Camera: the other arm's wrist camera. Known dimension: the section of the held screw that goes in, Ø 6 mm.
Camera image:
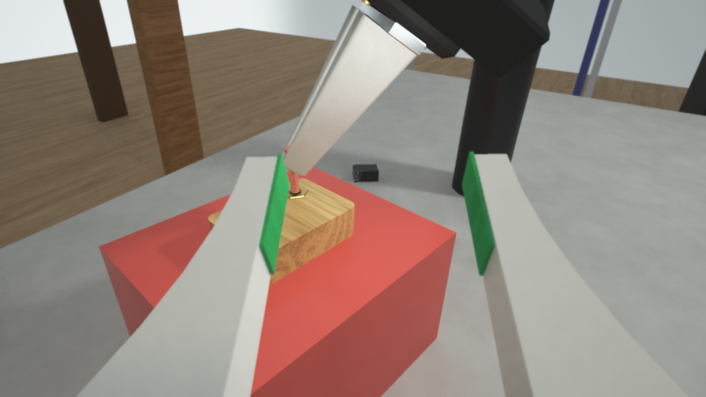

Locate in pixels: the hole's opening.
(295, 191)
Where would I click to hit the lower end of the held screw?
(294, 191)
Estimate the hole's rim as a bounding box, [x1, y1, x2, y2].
[289, 188, 300, 194]
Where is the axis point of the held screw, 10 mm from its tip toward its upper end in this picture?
(294, 178)
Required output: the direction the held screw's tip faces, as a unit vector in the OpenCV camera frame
[-0.03, 0.86, 0.50]
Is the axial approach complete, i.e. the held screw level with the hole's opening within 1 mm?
yes
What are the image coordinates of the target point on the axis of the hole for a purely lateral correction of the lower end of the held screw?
(295, 191)
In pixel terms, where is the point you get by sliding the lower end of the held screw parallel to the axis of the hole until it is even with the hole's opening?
(294, 191)
